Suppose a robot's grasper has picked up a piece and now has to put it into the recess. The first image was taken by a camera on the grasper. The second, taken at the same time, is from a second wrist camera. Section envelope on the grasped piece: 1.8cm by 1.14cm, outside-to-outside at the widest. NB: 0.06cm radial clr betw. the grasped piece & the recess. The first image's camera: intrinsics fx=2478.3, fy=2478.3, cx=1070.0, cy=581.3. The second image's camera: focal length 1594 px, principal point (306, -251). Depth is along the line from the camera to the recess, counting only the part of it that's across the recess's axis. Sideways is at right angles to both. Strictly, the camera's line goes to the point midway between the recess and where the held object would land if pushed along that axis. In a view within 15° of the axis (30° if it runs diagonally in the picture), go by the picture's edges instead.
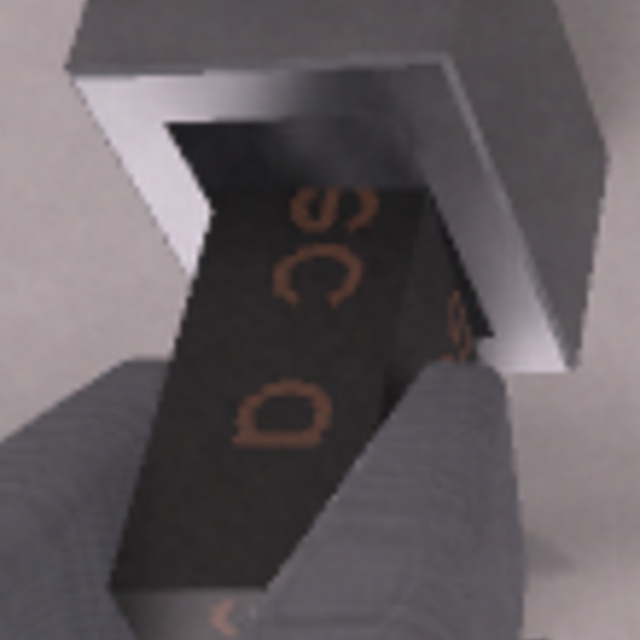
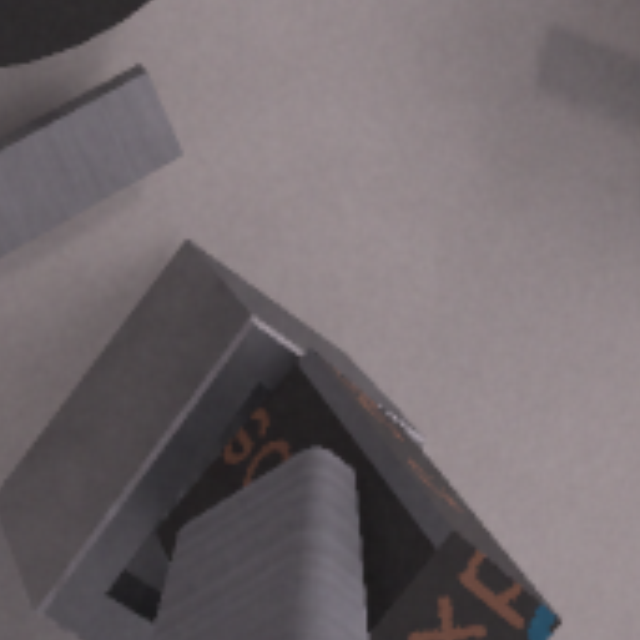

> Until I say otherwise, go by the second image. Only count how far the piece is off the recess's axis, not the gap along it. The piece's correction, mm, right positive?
-4.6 mm

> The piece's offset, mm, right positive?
4.6 mm

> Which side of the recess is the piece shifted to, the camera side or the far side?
The camera side, 1.3 mm.

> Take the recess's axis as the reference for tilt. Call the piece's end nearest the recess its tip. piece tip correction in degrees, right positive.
-2

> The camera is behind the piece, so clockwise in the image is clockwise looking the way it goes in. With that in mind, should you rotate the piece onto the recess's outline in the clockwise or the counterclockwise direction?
Rotate it in the counterclockwise direction.

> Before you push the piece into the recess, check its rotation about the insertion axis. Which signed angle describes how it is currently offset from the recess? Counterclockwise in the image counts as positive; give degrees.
-4°
